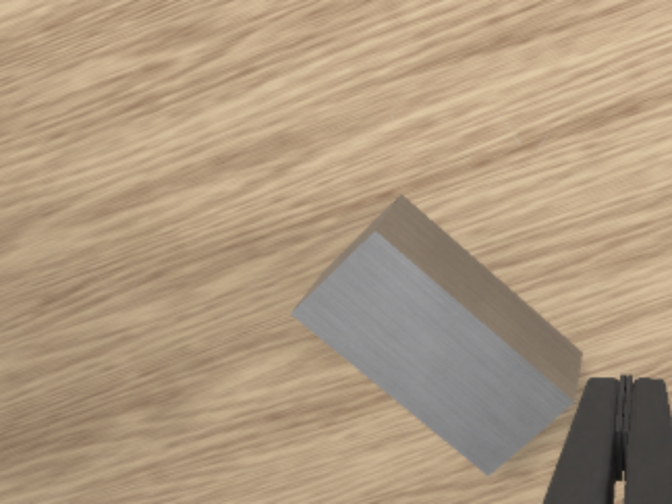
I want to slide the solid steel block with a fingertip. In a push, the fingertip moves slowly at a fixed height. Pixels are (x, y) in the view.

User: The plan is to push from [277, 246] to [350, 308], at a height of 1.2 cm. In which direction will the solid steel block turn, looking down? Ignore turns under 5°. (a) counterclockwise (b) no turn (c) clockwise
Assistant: a
